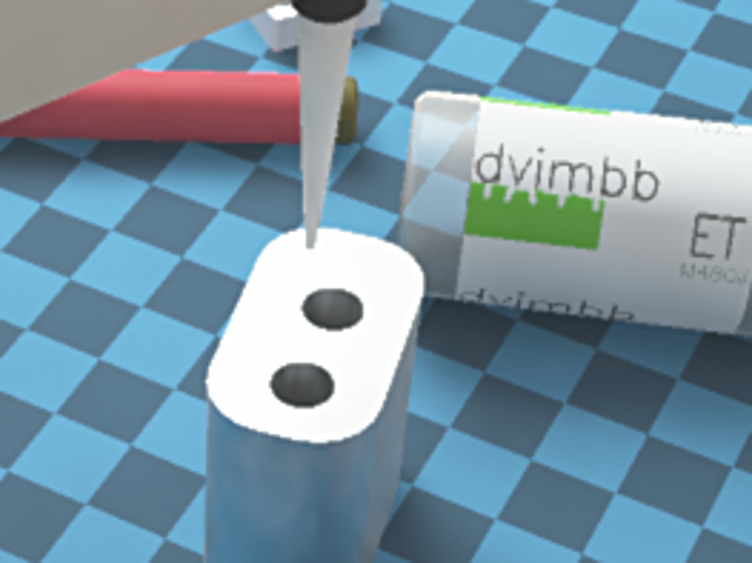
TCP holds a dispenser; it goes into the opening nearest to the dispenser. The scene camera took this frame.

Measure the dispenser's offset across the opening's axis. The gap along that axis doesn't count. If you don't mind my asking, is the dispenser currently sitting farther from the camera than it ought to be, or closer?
closer
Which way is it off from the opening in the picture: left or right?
Left
